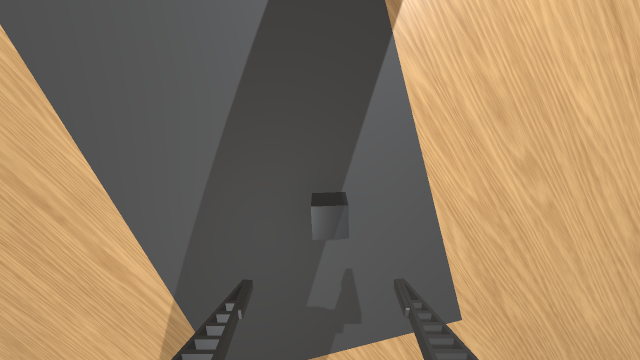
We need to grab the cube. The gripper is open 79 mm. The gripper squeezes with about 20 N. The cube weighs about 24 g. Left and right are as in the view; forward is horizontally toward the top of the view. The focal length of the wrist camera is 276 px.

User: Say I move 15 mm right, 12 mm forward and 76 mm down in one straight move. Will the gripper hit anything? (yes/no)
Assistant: no
